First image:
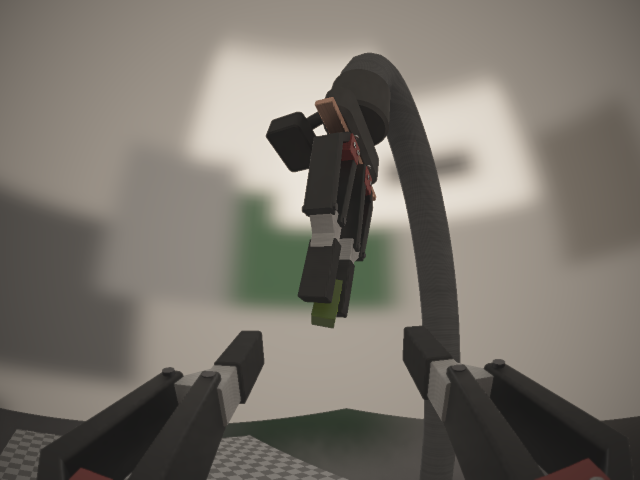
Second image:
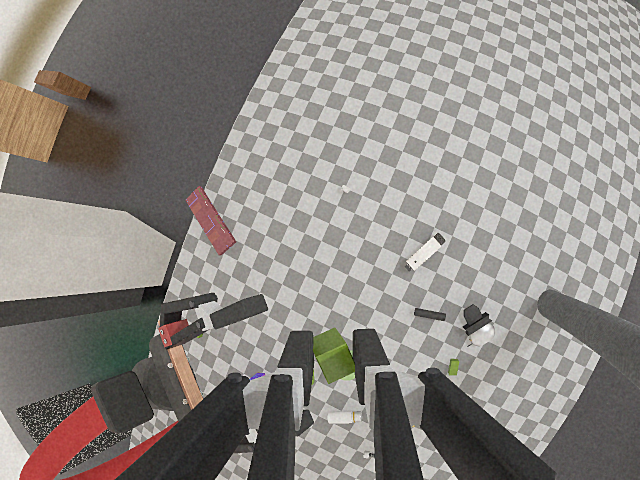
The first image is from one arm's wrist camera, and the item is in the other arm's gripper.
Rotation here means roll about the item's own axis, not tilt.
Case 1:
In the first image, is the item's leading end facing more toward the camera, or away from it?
Toward
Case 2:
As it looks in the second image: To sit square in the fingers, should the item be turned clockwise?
Yes
